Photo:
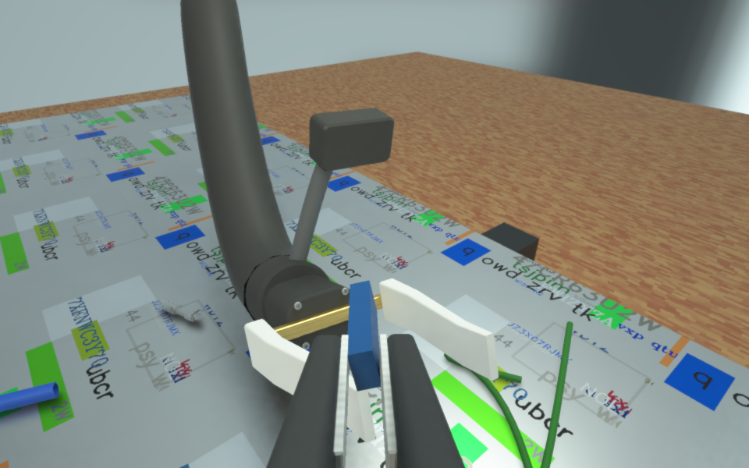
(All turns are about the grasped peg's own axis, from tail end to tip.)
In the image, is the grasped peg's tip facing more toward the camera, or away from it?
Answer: away
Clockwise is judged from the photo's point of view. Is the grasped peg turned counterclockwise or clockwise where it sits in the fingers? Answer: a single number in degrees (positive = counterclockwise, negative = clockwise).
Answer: 12.5
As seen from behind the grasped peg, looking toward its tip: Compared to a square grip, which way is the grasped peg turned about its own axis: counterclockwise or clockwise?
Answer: counterclockwise
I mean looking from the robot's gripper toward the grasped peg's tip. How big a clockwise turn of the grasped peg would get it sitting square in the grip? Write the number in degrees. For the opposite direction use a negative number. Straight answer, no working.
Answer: 12.5
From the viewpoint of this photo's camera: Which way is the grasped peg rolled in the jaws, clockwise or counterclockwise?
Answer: counterclockwise
